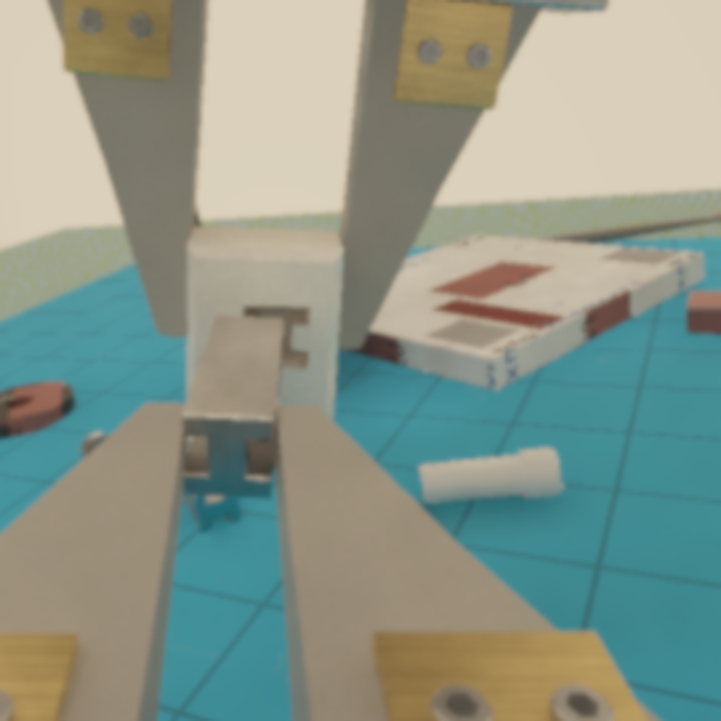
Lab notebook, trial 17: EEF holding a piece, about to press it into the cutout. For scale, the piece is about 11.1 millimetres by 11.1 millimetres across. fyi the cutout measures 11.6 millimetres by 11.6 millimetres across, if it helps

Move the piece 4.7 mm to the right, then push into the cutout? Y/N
No. Swing the piece's tail end 3° to the right, pivoting on its tip. Then make that move, and push it straight in.

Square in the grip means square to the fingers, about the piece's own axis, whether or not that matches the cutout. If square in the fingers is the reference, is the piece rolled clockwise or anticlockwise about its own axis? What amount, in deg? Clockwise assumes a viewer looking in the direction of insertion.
0°

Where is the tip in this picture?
(248, 348)

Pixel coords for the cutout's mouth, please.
(276, 337)

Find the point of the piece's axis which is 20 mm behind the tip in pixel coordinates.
(238, 398)

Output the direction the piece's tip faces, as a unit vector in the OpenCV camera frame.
[0.04, -0.28, 0.96]

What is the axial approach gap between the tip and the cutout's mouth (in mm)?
5.8

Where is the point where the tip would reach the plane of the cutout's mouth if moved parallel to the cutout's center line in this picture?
(249, 335)
